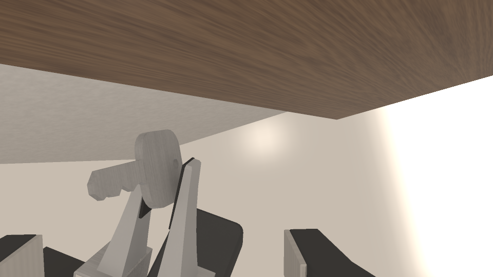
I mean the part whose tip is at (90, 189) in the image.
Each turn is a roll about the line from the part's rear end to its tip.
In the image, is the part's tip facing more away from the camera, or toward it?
toward

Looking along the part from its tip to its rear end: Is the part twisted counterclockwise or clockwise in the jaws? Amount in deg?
counterclockwise, 27 deg

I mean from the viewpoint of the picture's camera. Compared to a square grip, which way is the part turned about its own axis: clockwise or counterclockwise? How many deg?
counterclockwise, 27 deg

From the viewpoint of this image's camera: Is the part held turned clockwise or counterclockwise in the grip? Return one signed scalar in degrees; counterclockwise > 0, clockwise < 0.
27
